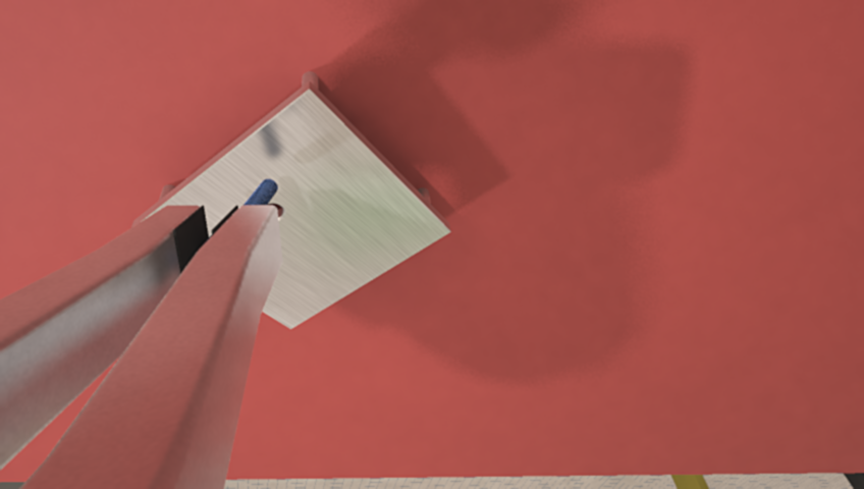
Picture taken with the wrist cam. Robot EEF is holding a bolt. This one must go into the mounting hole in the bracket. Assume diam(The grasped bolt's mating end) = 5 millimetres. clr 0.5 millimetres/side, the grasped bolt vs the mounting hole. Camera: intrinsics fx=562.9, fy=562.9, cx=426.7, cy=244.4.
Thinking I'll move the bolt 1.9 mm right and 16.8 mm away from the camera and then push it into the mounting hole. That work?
No. Swing the bolt's back end 17.4° right and 3.8° away from the camera, pivoting on its tip. Then make that move, and guide it straight in.

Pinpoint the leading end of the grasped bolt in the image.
[270, 185]

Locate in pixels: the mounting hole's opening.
[273, 212]

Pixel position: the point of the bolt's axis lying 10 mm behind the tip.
[256, 203]

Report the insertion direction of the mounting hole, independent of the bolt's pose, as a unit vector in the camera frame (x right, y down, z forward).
[-0.12, -0.68, 0.72]

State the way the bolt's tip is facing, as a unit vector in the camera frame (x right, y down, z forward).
[0.15, -0.57, 0.81]

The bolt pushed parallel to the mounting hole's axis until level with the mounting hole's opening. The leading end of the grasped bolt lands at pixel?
[272, 168]

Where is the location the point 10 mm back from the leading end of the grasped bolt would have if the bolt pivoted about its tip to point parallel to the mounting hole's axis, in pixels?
[267, 207]
